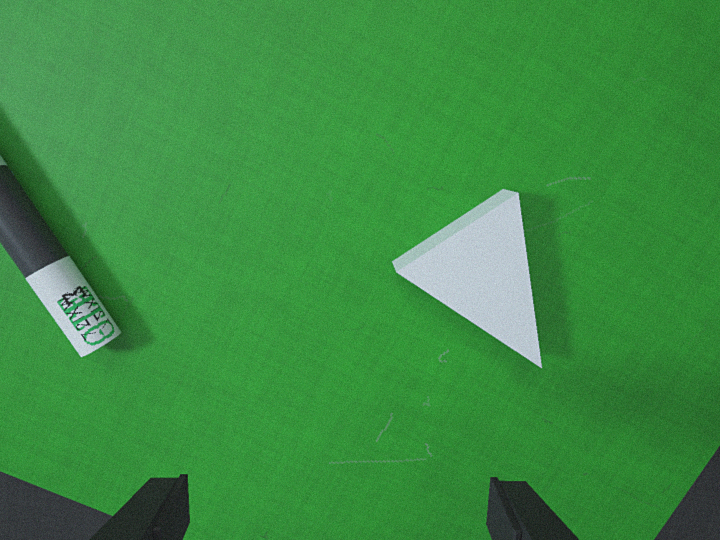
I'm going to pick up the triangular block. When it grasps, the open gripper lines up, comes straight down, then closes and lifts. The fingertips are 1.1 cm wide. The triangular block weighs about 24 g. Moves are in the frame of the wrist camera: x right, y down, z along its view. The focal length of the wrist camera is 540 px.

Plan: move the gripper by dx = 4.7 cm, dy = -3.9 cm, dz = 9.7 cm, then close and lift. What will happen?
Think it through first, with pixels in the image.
Open fingertips: (397, 284) and (551, 287)
Their height above the table: 0.7 cm
Way in: clear.
The fingers overlap it by 1.1 cm from their tips.
Width at the pads: 3.8 cm
Once gripped, the pads press on it about 20° from head-on.
Weight: about 24 g
Center of mass: (479, 274), 0.6 cm horizontally from the middle of where it's gripped
The pads can hold that.
Answer: It's held firmly, and lifts cleanly.

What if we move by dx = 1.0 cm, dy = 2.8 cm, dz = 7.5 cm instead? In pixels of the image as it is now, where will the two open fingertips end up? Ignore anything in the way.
(291, 486) and (465, 488)
